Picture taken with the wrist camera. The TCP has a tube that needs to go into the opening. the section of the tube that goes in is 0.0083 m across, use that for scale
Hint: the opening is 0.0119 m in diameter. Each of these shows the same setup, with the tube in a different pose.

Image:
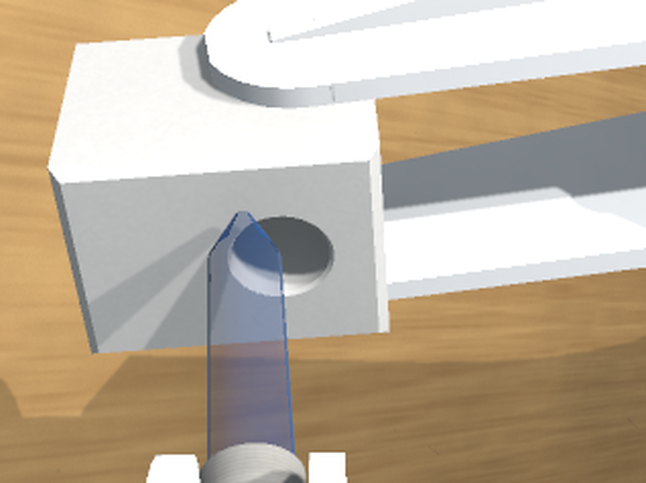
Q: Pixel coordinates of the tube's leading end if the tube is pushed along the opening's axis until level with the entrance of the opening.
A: [242, 211]

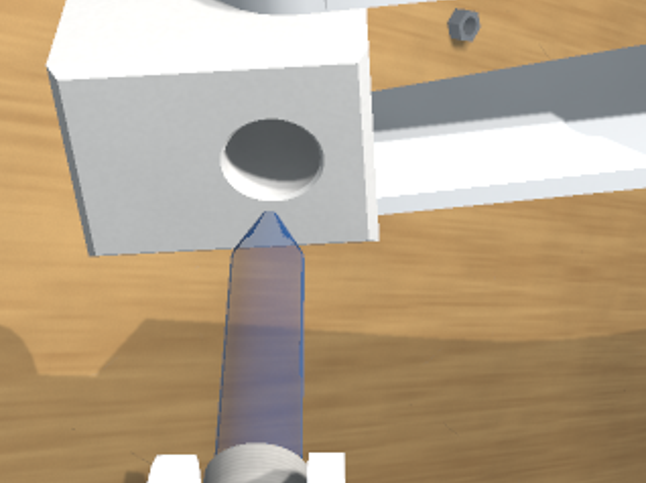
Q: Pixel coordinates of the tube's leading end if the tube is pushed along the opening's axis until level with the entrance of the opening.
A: [272, 160]

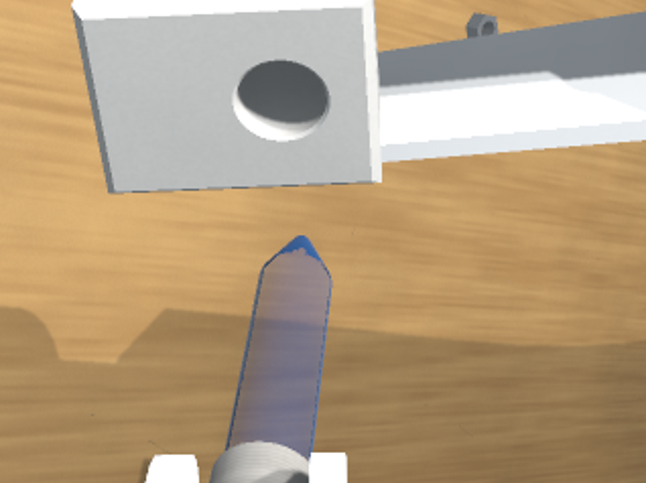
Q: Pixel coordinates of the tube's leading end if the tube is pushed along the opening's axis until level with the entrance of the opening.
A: [307, 127]

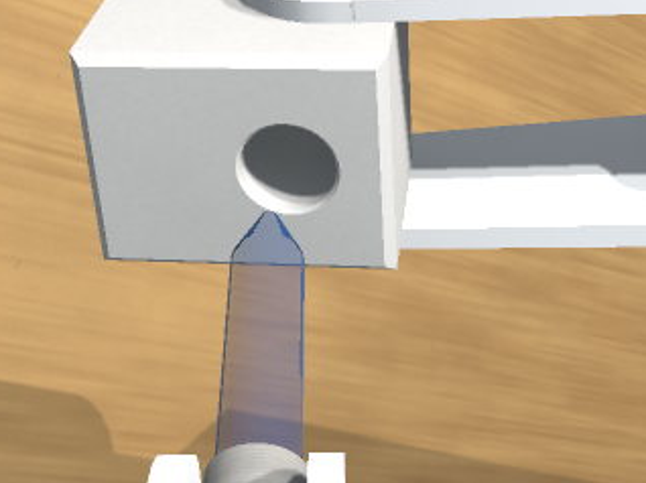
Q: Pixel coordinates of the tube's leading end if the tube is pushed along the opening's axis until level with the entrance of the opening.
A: [280, 182]

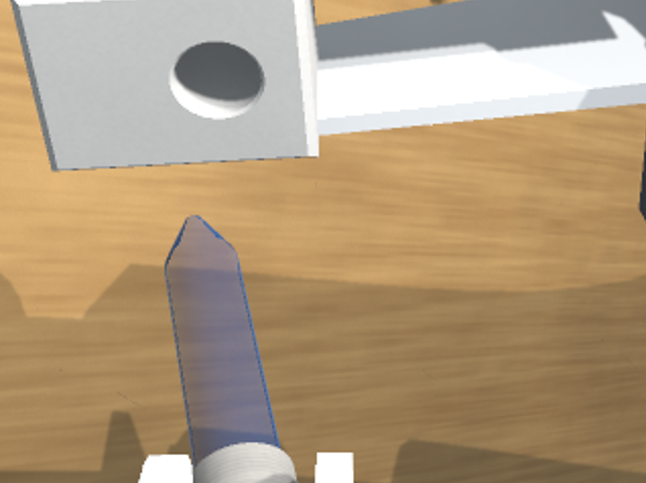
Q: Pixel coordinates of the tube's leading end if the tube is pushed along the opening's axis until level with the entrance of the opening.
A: [210, 75]

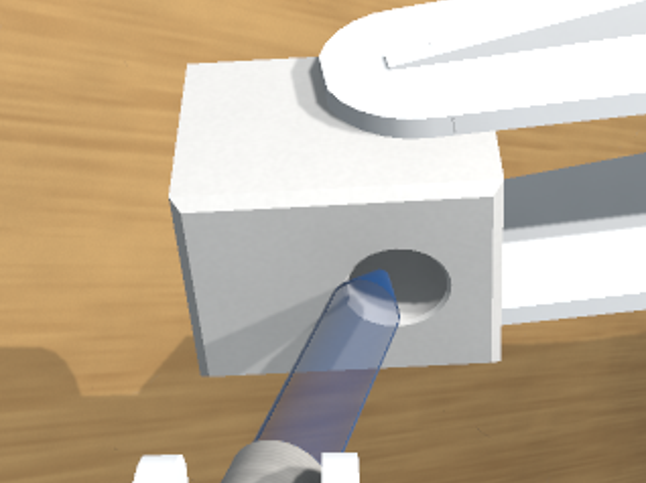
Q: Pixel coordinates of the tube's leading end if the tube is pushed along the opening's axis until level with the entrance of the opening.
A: [380, 273]

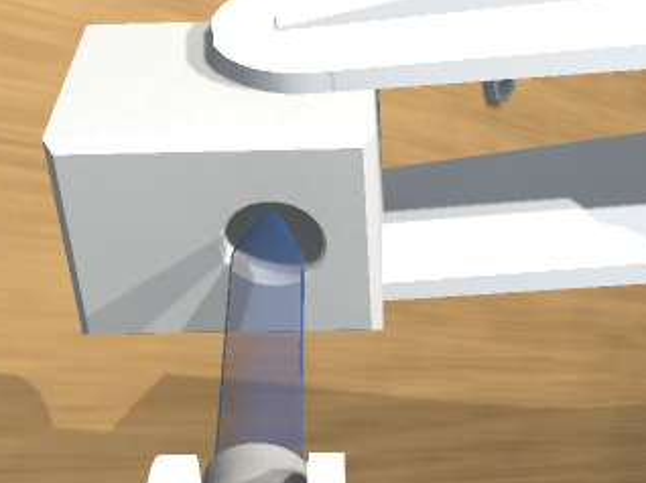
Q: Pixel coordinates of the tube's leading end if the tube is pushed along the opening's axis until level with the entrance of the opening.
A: [270, 213]

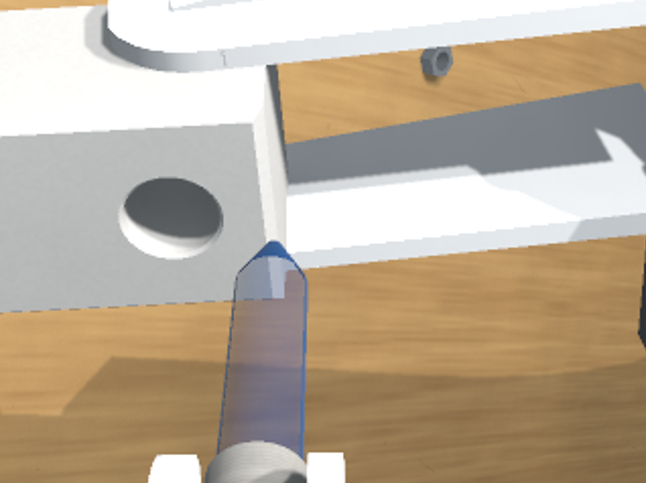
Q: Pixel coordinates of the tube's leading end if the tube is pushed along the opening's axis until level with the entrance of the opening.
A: [275, 212]
